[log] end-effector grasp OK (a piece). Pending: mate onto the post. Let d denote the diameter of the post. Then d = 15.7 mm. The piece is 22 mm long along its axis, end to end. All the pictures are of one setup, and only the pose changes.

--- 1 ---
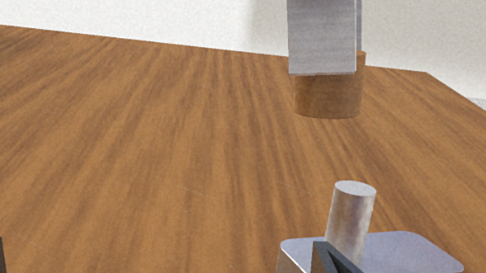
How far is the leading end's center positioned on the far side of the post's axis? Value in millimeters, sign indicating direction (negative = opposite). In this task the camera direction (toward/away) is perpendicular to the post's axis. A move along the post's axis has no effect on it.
1

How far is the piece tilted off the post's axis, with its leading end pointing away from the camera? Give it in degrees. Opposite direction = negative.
-1
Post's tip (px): [355, 187]
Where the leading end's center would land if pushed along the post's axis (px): [314, 179]
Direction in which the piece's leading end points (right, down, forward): [-0.01, 0.93, 0.36]

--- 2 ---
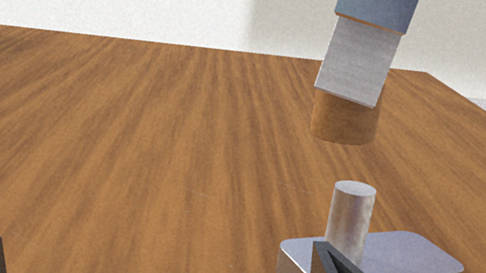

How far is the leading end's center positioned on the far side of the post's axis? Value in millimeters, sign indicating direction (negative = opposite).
8

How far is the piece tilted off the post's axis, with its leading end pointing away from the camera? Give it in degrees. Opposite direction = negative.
2
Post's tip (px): [355, 187]
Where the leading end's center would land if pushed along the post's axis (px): [334, 177]
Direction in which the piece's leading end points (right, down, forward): [-0.08, 0.90, 0.42]

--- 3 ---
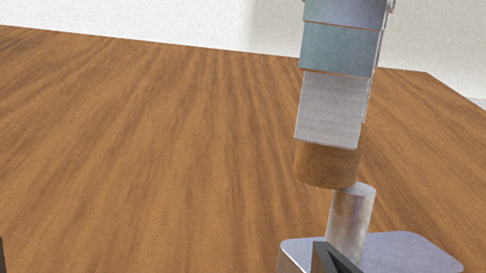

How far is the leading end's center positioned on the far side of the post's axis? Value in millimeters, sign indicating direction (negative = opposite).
4

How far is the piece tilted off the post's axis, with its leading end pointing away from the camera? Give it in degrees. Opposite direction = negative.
5
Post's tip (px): [355, 187]
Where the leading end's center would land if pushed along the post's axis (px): [323, 178]
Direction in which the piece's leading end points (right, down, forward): [-0.10, 0.88, 0.47]

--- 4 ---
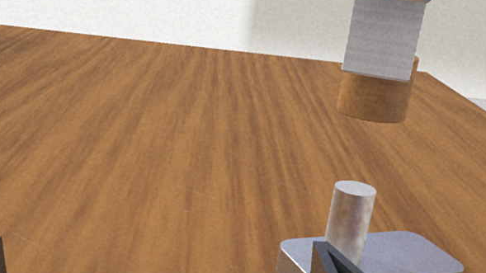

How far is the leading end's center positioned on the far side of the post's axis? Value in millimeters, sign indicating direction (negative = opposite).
0

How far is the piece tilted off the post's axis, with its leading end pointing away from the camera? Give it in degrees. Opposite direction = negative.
0
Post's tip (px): [355, 187]
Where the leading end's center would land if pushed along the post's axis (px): [355, 187]
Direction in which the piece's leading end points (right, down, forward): [-0.11, 0.91, 0.40]

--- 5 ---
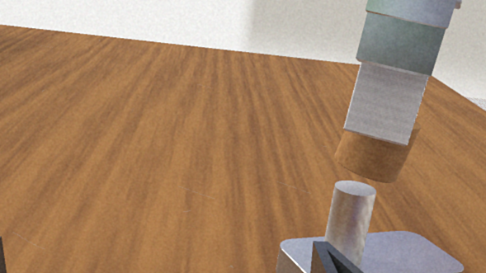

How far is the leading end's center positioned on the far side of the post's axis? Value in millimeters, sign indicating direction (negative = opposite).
1
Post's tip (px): [355, 187]
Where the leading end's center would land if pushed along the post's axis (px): [361, 187]
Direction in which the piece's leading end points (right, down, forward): [-0.30, 0.86, 0.42]

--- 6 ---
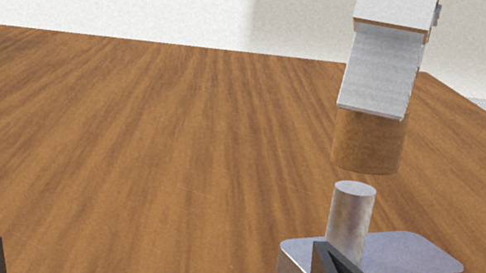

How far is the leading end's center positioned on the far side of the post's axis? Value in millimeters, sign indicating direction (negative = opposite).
-6

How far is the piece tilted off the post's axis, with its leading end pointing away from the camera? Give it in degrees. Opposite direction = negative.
-2
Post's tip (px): [355, 187]
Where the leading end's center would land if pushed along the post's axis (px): [358, 194]
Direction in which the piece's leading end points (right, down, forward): [-0.09, 0.93, 0.35]
